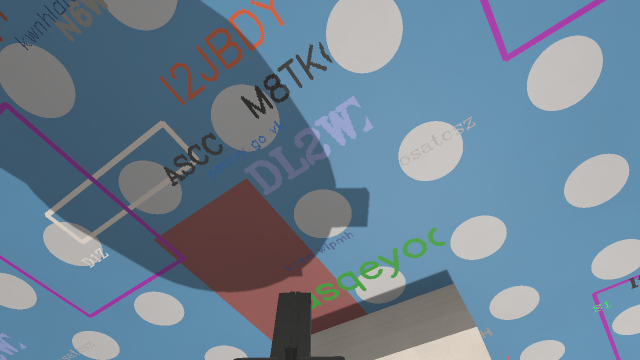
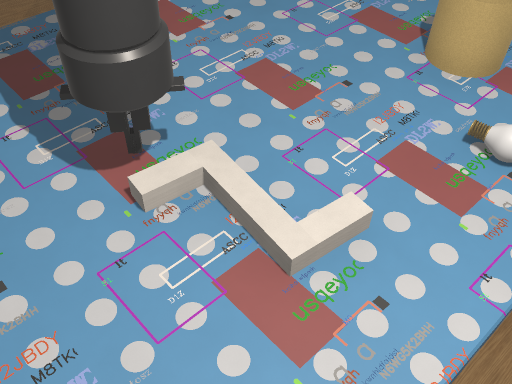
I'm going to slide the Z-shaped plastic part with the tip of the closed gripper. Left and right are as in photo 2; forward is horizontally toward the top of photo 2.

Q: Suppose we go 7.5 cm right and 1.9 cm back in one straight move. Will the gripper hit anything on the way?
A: Yes.
